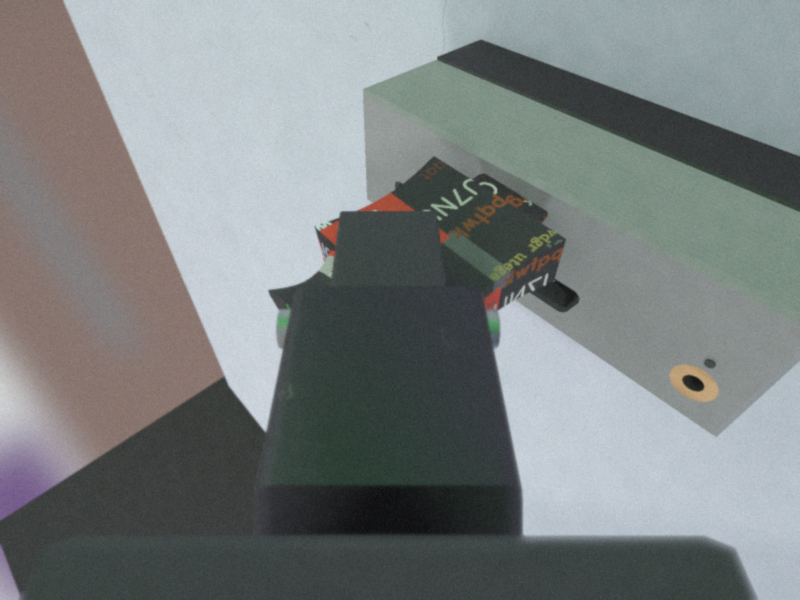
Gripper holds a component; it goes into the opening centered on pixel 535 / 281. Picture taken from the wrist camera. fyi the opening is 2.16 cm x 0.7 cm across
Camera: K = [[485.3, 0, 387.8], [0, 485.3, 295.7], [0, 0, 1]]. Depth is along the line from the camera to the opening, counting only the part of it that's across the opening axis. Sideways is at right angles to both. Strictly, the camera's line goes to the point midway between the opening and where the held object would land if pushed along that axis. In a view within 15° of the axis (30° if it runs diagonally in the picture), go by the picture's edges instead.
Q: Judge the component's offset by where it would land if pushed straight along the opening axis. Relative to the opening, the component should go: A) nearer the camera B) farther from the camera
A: B

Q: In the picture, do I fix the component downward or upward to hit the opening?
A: Fix it downward in the picture.

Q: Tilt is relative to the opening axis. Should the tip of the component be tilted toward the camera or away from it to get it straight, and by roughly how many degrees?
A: Away from the camera, 7°
